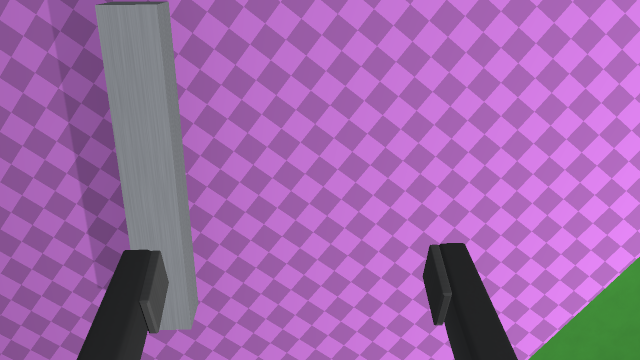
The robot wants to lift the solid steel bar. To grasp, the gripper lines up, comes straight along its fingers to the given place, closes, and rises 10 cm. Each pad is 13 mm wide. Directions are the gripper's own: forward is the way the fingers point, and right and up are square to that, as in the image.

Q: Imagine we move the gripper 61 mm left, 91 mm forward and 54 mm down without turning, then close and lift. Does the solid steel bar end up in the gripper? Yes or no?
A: Yes
